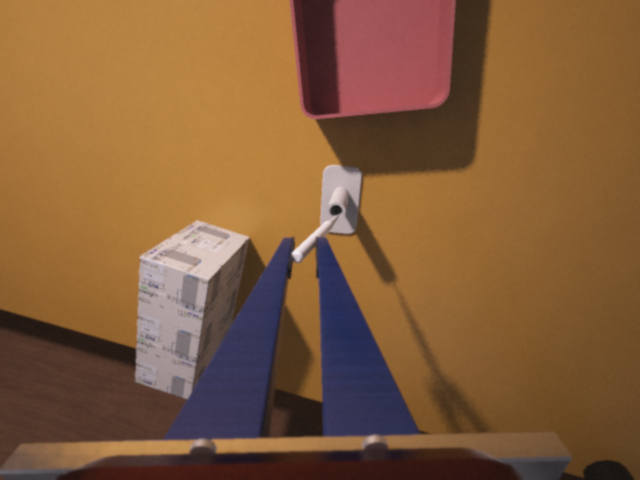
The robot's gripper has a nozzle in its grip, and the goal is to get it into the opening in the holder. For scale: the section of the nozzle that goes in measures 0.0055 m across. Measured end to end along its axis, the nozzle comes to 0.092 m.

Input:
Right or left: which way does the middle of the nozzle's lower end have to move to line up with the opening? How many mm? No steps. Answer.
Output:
left, 3.2 mm

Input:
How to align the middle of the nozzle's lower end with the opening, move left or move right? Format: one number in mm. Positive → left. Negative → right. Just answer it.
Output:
3.2

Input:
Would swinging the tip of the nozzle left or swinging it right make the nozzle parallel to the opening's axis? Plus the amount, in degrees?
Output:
left, 10°

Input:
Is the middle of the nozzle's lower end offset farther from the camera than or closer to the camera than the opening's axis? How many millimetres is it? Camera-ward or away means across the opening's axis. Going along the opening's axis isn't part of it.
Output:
farther, 1.0 mm

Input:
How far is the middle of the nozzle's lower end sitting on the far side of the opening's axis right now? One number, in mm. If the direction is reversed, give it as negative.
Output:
1.0

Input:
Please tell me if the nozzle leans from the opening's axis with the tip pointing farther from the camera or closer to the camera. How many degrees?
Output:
farther, 1°

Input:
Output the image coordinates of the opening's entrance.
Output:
[336, 211]

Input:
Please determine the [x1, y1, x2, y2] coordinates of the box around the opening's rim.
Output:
[329, 204, 342, 217]

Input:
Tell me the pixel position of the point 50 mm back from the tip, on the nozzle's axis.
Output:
[320, 233]

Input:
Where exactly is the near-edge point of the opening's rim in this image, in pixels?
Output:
[337, 205]

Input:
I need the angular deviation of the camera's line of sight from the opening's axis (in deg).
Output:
18°

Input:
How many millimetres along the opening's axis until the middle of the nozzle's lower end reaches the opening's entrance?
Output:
Hard to tell from this far: probably 0 to 7 mm. A closer look would settle it.

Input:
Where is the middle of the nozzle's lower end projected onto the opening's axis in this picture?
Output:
[335, 212]

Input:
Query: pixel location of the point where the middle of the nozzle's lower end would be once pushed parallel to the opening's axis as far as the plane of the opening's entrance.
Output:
[339, 213]
